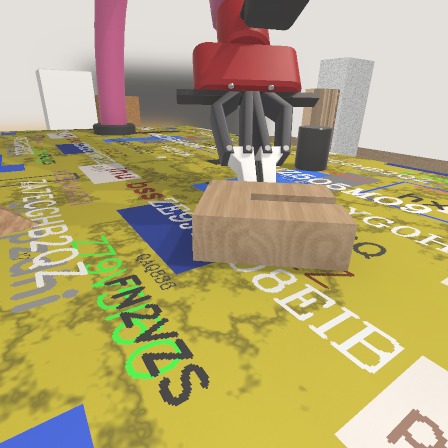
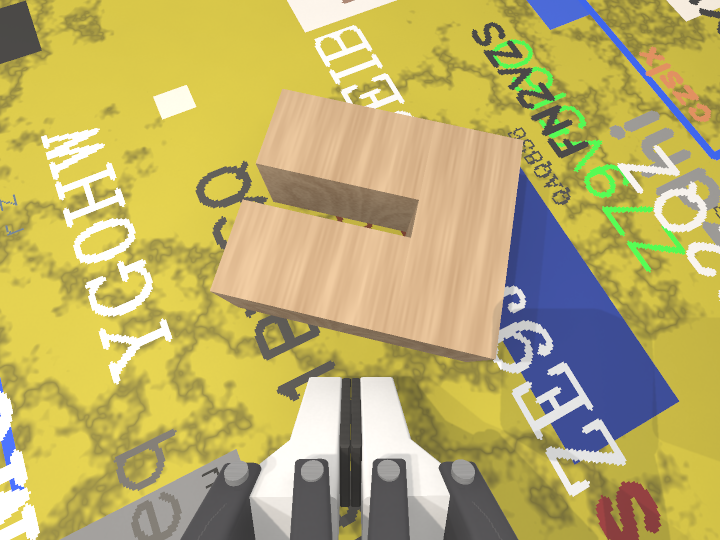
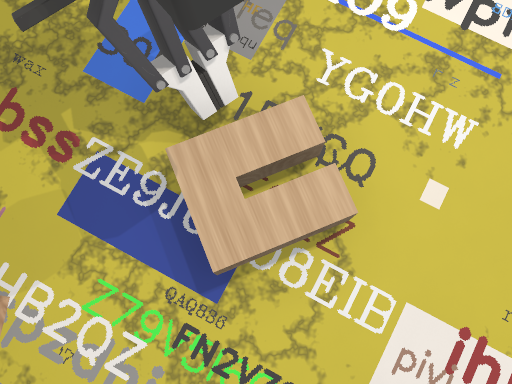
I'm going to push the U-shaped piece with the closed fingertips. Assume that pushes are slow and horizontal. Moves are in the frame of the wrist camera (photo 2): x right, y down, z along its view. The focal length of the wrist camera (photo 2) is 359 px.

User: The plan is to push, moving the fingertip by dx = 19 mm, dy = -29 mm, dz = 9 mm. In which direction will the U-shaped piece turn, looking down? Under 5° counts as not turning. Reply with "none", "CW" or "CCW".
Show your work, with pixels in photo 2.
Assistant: The push goes from (350, 405) to (410, 305).
In photo 2, it goes mostly up.
The center of mass is at (380, 228).
The push's line passes right of the center of mass.
Pushing up, right of the center of mass, turns it counterclockwise.
Answer: CCW

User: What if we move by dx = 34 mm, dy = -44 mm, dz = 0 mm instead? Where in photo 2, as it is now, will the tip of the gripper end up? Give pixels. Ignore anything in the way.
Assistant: (465, 258)
